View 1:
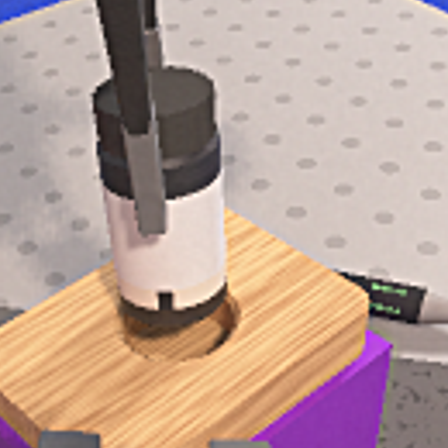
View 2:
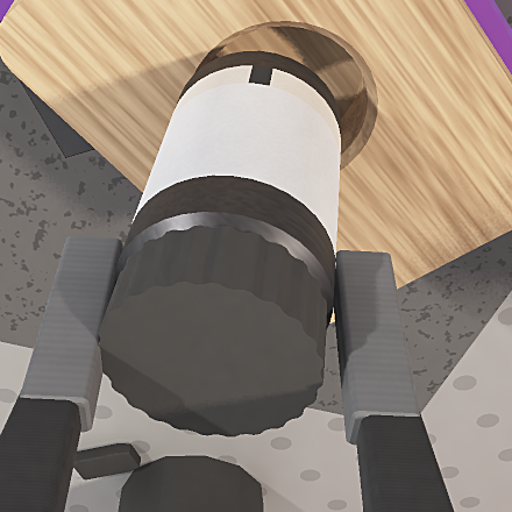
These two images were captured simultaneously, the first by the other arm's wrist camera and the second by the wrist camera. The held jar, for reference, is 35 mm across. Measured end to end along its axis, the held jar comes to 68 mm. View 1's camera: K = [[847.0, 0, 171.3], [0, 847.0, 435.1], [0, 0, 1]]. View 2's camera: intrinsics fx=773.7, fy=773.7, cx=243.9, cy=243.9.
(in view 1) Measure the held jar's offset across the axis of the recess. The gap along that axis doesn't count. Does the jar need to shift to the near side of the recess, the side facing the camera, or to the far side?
near
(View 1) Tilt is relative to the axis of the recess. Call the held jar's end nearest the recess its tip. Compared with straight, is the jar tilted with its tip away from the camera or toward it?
It's tilted with its tip toward the camera.
